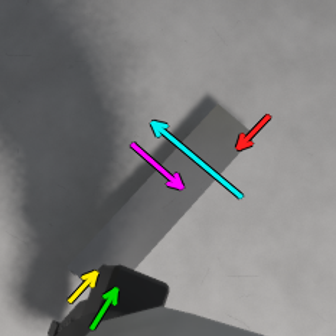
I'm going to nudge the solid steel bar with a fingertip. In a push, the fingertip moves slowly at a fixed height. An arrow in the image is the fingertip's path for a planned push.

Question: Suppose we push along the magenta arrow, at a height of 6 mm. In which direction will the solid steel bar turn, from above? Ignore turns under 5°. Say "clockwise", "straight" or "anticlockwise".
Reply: clockwise
